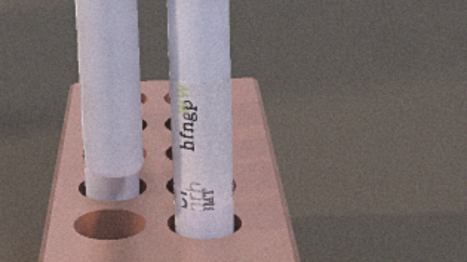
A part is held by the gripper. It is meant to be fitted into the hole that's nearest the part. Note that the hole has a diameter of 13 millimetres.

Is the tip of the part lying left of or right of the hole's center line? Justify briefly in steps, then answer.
Tip at (114, 167), hole at (109, 224)
Gap along the axis ≈ 10.9 mm
Pushed straight in, it lands at (117, 224)
Its miss has a component of 7.7 px right
Scale that way ≈ 5.66 px/mm
Offset = 7.7 / 5.66 = 1.4 mm
Answer: right
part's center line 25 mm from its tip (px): (108, 31)
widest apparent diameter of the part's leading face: 52 px
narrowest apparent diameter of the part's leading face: 20 px
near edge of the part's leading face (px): (115, 177)
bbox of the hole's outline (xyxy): [73, 209, 146, 240]
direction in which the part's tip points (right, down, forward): [0.08, 0.95, 0.29]
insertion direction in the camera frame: [0.08, 0.95, 0.29]
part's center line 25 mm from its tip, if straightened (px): (107, 31)
